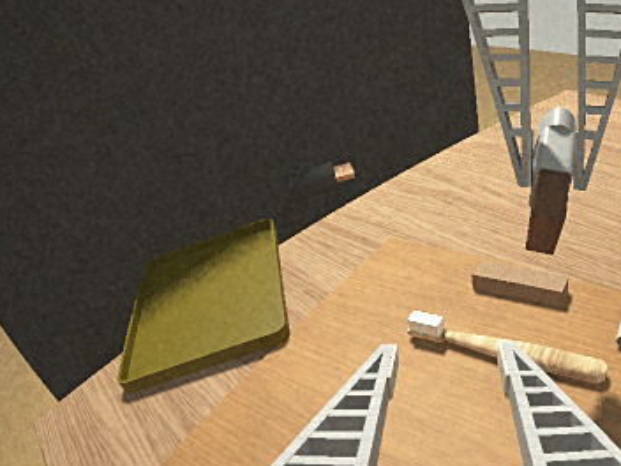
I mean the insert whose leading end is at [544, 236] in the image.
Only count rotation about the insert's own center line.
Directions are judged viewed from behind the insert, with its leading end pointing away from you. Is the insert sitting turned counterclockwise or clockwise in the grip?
Counterclockwise
